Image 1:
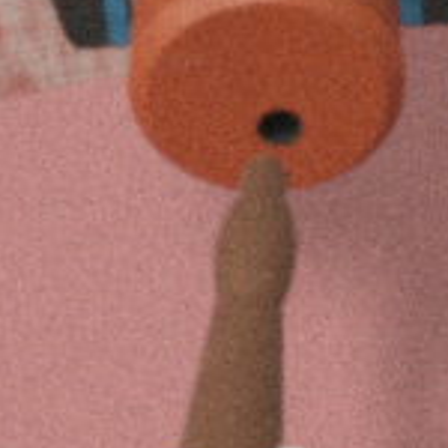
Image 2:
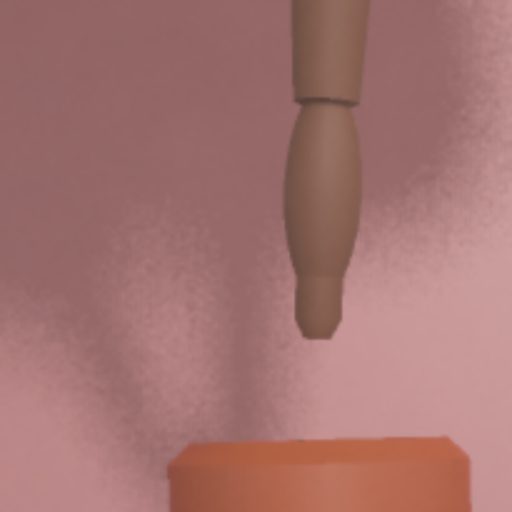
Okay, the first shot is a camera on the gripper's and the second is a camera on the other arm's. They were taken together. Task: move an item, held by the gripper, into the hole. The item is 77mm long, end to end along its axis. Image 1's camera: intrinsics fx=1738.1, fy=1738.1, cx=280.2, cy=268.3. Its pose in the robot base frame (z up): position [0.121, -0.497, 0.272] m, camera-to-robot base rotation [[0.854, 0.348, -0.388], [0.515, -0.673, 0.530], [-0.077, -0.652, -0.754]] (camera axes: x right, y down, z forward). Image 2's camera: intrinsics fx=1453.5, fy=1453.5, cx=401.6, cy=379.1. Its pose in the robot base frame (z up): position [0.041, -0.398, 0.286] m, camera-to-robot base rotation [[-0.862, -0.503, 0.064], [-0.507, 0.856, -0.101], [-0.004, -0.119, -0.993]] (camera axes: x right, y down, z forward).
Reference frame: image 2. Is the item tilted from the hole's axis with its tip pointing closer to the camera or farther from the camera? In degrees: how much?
farther, 5°

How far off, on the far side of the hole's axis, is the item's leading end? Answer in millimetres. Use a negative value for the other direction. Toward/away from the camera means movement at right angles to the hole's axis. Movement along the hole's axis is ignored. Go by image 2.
-3

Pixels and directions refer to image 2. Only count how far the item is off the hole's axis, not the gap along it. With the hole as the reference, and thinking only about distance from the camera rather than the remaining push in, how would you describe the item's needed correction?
Further from the camera
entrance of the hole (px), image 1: (279, 127)
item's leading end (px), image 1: (266, 164)
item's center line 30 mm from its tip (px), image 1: (237, 401)
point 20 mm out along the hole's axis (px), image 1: (281, 277)
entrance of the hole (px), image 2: (310, 439)
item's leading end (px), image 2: (317, 339)
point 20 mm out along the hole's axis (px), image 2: (304, 214)
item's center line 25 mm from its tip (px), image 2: (328, 47)
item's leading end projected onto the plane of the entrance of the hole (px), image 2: (319, 439)
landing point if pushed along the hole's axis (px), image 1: (266, 102)

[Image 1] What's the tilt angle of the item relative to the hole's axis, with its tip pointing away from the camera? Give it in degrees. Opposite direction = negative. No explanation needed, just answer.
4
